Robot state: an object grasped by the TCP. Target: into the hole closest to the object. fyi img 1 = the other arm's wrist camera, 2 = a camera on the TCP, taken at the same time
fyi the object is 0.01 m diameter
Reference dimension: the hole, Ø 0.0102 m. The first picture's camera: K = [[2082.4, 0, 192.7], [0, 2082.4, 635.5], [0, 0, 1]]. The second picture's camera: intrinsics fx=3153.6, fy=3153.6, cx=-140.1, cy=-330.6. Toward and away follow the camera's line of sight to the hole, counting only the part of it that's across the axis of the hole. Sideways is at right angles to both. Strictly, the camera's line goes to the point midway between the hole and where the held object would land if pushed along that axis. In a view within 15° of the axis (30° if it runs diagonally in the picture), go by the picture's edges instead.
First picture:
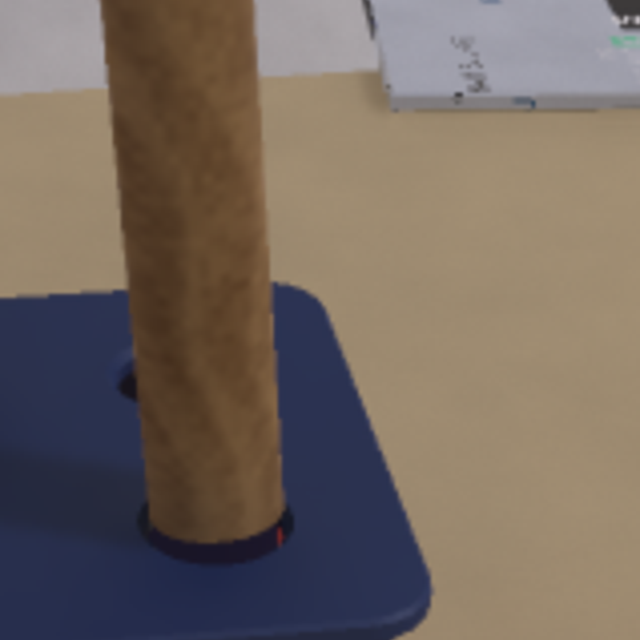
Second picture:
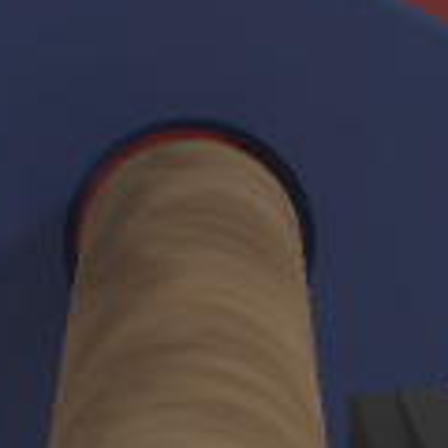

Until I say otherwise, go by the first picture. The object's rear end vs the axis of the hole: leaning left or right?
left
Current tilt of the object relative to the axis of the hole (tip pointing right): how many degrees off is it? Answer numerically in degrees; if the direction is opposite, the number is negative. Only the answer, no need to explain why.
4
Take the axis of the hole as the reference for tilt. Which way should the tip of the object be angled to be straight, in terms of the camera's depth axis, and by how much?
Away from the camera, 5°
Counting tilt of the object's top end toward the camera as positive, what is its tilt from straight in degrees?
-5°
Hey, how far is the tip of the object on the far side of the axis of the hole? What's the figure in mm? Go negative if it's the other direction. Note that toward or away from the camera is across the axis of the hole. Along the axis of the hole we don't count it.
0.0
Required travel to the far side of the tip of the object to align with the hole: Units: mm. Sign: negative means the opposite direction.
0.0
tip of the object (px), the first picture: (216, 509)
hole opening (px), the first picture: (215, 520)
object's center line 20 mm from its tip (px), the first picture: (196, 254)
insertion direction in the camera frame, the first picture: [0.00, 0.80, 0.60]
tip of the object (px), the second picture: (191, 247)
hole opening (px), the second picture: (189, 243)
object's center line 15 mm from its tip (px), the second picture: (189, 338)
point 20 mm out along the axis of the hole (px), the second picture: (246, 364)
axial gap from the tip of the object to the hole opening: 1.0 mm
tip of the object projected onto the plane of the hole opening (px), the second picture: (189, 242)
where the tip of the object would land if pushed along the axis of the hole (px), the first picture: (216, 520)
